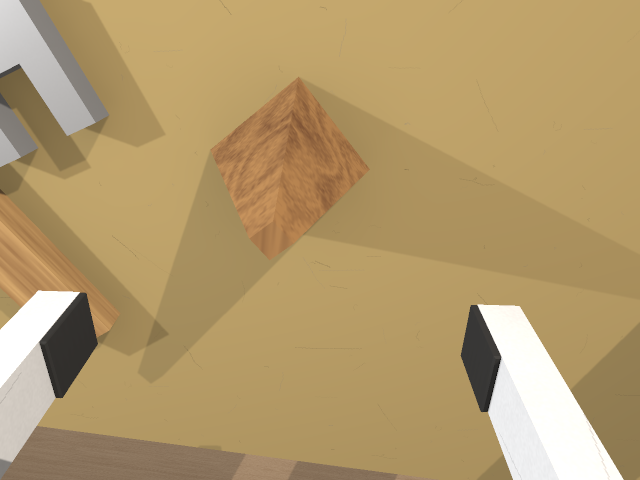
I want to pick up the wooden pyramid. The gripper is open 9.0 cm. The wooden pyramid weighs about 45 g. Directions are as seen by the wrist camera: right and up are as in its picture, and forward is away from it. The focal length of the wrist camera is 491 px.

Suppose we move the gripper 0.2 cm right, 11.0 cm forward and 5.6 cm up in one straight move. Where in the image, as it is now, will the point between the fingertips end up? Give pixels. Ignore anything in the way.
(303, 163)

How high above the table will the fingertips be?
-1.6 cm

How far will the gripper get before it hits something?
About 10.7 cm

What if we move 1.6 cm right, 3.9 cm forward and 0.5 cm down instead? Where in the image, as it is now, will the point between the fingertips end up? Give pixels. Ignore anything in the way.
(338, 318)

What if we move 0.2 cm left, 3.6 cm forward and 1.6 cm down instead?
(283, 354)
